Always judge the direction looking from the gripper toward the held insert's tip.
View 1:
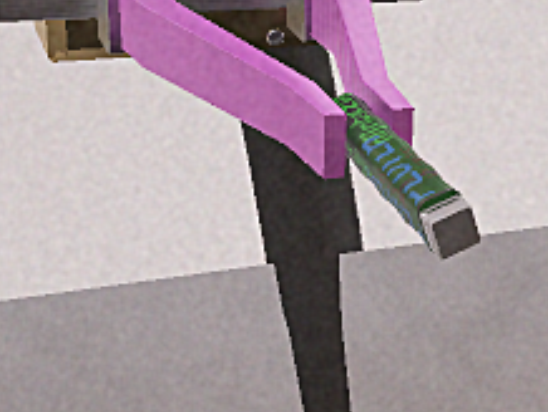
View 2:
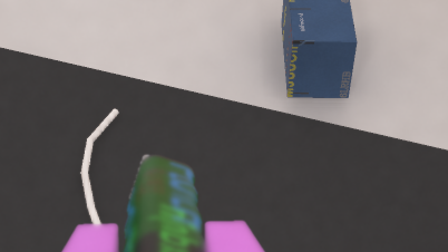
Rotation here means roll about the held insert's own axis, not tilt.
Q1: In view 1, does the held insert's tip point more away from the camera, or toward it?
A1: toward
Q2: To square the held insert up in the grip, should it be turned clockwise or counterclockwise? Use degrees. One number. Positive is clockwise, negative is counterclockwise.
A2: -20
